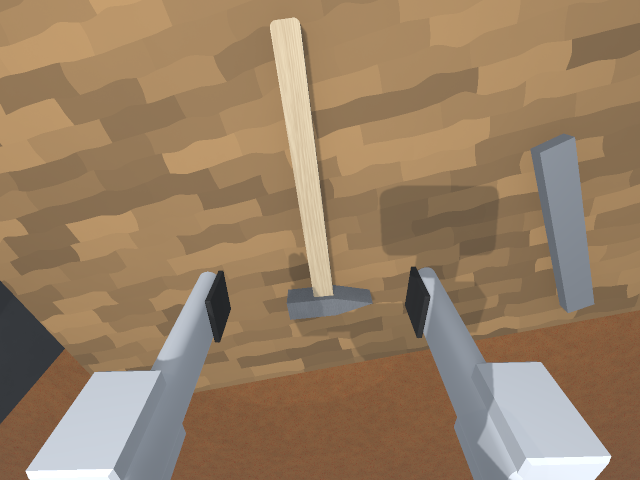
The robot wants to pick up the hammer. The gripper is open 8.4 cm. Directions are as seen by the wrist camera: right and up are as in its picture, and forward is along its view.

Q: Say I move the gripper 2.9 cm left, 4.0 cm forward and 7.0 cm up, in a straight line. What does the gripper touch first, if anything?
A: Nothing
